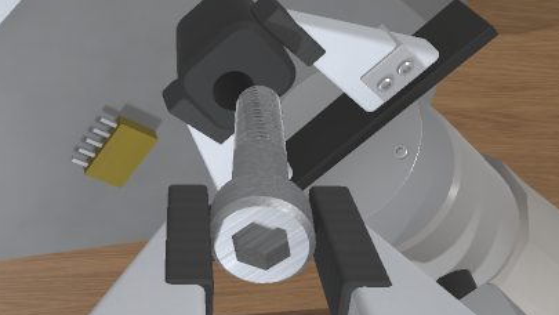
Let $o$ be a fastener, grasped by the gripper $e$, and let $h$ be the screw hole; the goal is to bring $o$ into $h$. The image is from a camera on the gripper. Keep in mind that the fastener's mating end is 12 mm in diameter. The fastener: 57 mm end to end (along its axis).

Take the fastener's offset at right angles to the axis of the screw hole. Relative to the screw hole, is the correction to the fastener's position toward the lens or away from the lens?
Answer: Away from the lens
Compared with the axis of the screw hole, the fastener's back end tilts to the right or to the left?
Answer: Left
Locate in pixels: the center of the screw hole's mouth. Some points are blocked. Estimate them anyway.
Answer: [234, 91]
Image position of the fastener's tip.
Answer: [258, 105]
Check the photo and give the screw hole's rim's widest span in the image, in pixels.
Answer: 43
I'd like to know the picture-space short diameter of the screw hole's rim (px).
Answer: 39
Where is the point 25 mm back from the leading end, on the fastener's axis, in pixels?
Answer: [259, 152]
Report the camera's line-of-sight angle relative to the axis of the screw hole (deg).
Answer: 24.3
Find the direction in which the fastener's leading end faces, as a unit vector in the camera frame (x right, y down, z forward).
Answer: [0.13, -0.39, 0.91]
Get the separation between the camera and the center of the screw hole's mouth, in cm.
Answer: 16.8 cm
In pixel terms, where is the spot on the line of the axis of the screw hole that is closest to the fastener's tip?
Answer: [240, 115]
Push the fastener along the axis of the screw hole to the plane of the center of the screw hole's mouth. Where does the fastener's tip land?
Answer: [250, 81]
